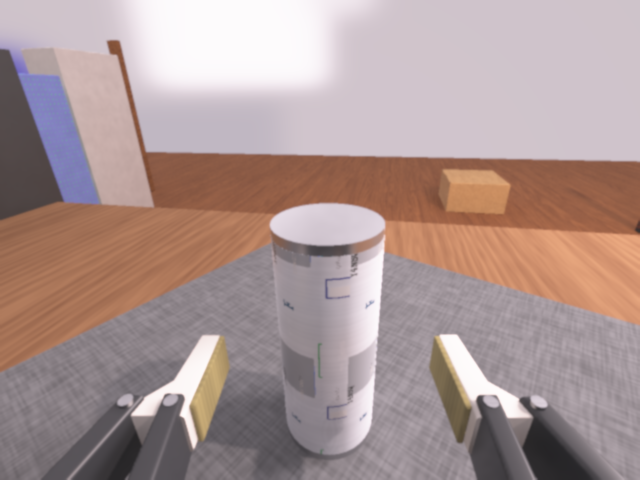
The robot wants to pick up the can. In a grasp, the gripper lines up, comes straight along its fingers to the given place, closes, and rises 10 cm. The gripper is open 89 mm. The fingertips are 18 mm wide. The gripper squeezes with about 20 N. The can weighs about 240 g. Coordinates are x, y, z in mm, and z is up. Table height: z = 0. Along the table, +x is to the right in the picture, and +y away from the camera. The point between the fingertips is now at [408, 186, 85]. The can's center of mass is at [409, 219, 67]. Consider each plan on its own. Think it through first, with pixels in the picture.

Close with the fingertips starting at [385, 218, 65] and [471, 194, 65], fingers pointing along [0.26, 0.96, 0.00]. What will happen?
Open fingertips: [286, 338] and [458, 369]
Their height above the table: 65 mm
Way in: a finger hits the can at [282, 359].
Answer: A finger hits the can on the way in.

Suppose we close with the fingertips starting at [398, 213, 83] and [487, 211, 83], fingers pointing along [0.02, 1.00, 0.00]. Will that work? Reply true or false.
Open fingertips: [307, 317] and [481, 317]
Their height above the table: 83 mm
Way in: a finger hits the can at [304, 356].
Answer: false

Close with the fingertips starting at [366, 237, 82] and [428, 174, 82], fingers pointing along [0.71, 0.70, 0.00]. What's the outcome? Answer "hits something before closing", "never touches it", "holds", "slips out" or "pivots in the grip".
Open fingertips: [254, 293] and [379, 380]
Their height above the table: 82 mm
Way in: clear.
The fingers overlap it by 9 mm from their tips.
They meet a corner or a slope.
That's too steep for friction to hold.
Answer: slips out
